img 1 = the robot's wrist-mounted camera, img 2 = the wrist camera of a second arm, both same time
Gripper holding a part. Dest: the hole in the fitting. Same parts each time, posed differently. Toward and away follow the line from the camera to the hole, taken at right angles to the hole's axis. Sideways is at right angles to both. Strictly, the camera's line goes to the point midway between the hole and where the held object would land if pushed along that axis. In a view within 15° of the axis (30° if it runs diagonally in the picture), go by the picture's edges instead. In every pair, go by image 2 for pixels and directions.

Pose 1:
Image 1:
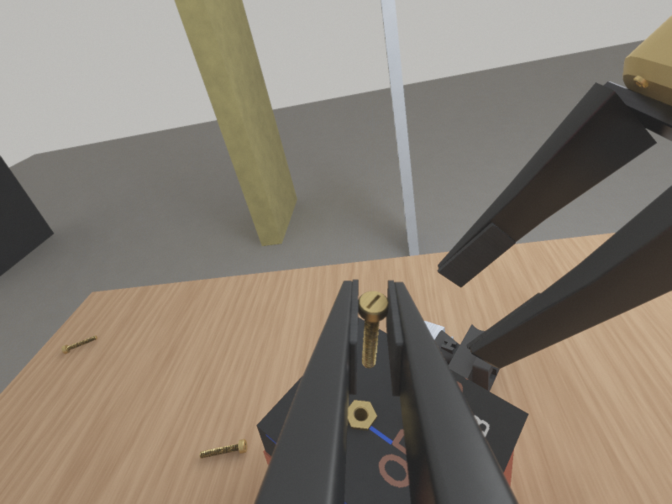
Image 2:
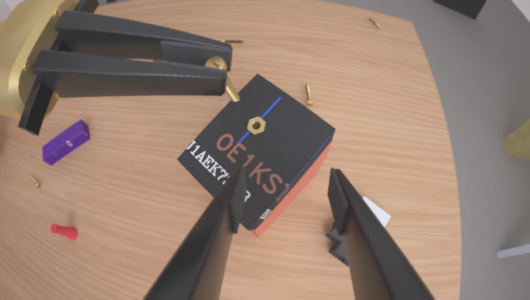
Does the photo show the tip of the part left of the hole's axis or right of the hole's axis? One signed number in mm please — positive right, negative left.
-4

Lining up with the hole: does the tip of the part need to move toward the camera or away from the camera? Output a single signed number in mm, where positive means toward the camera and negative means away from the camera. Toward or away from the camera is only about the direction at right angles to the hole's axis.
0
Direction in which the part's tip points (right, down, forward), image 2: [0.18, 0.27, 0.95]

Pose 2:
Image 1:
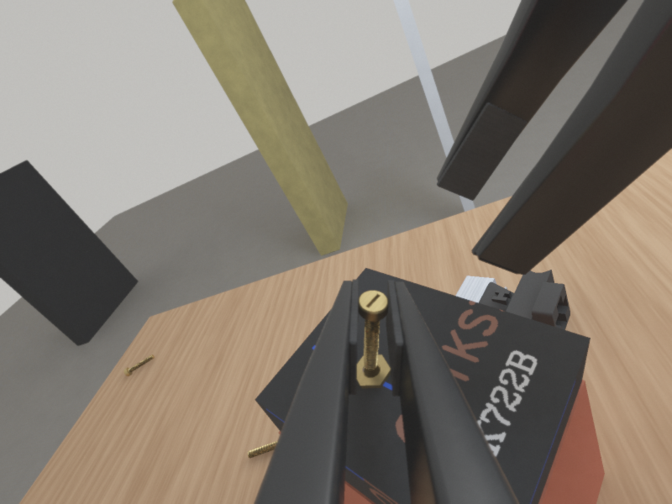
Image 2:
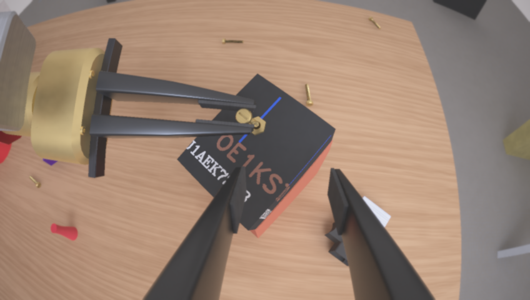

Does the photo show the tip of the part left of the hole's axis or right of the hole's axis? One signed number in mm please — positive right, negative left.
0

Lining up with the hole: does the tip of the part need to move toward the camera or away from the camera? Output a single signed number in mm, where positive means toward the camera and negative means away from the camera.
0

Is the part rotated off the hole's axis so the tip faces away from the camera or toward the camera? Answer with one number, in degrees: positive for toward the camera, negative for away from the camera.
-12
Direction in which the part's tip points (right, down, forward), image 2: [0.17, 0.03, 0.98]

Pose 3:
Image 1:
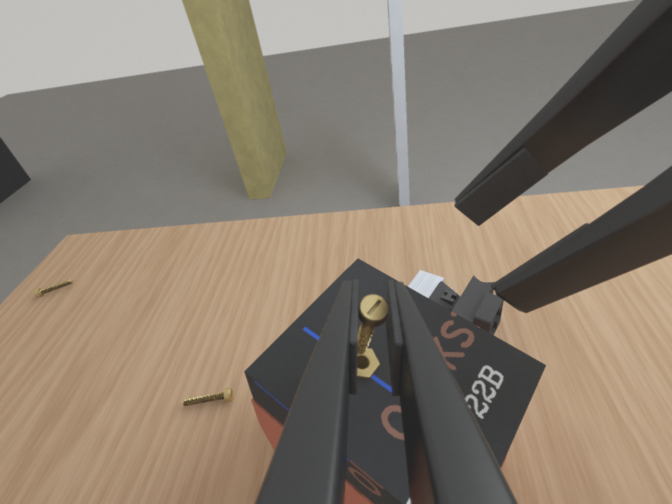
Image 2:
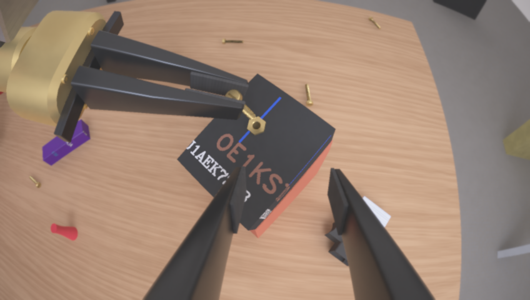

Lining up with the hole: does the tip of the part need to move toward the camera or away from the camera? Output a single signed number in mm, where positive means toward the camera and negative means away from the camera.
2
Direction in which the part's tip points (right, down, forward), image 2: [0.29, 0.22, 0.93]

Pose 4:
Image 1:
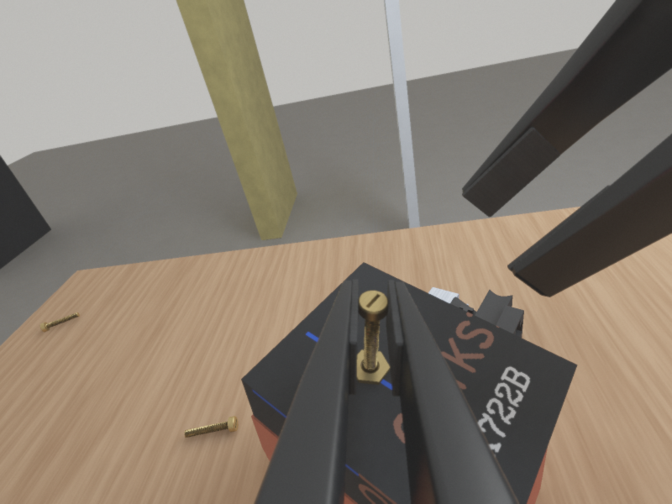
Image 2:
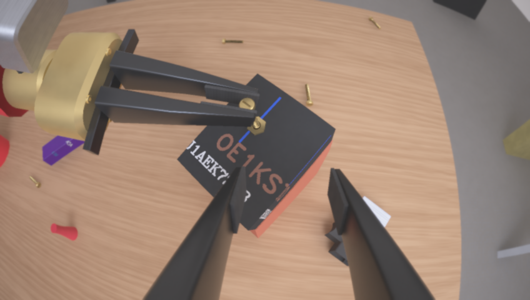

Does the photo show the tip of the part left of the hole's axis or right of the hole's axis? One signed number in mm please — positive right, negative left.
0

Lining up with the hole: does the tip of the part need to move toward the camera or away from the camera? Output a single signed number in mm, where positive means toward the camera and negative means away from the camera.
0

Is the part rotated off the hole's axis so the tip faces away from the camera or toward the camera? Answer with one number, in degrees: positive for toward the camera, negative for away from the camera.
0
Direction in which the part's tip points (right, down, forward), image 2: [0.14, 0.28, 0.95]
